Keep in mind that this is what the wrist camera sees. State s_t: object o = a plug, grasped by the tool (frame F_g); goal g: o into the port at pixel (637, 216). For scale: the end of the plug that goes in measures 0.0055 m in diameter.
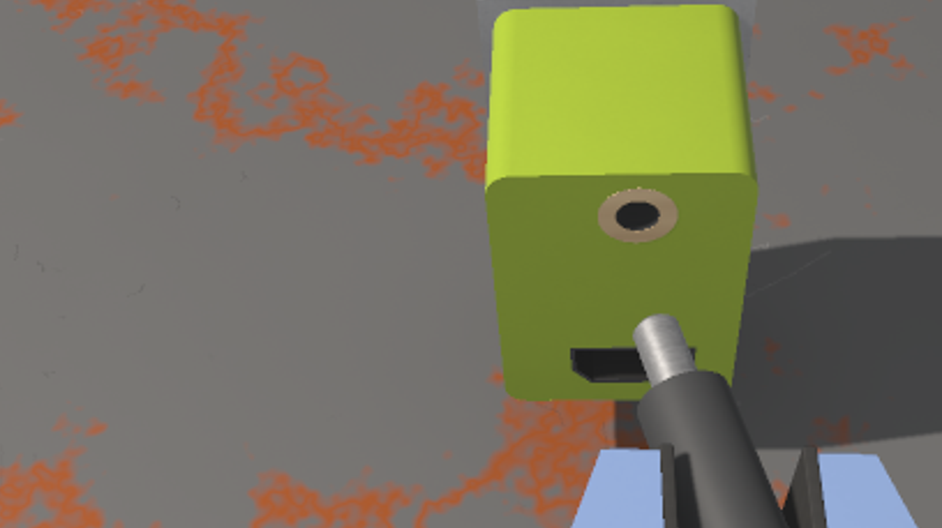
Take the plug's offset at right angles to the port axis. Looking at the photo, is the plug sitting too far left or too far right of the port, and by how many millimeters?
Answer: Too far right, 1 mm
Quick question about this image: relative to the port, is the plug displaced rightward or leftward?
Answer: It's displaced rightward.
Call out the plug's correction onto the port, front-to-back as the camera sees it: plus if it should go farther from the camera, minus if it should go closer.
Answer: +14 mm
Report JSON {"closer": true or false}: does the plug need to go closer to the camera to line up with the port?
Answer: {"closer": false}
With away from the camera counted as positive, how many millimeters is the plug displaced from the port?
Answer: -14 mm
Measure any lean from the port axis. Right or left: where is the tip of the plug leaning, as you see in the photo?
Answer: left
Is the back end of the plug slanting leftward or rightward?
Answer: It slants rightward.
